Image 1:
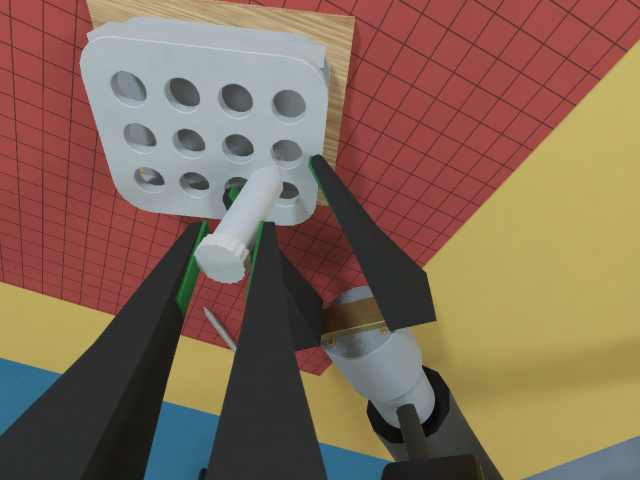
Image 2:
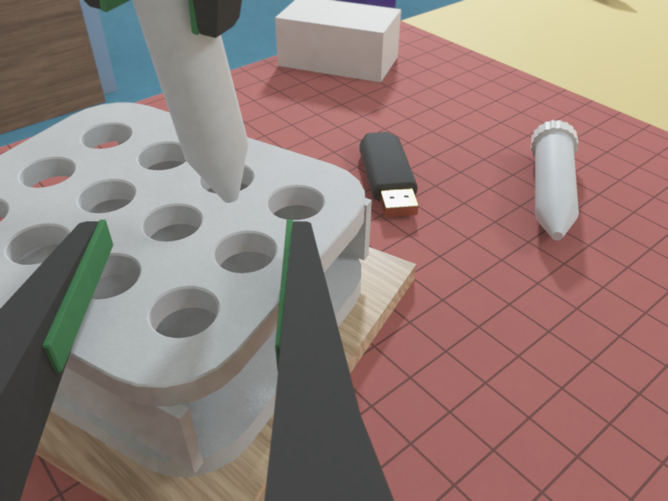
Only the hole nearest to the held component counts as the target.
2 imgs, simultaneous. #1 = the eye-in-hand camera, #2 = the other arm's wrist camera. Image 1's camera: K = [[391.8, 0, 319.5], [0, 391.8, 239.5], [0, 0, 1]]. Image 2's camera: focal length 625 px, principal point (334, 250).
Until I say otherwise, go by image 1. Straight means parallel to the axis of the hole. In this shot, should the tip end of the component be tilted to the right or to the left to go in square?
It should be tilted to the left.
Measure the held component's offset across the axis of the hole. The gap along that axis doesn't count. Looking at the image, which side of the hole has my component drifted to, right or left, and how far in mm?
Left, 3 mm
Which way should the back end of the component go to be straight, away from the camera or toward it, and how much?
Toward the camera, 3 degrees.
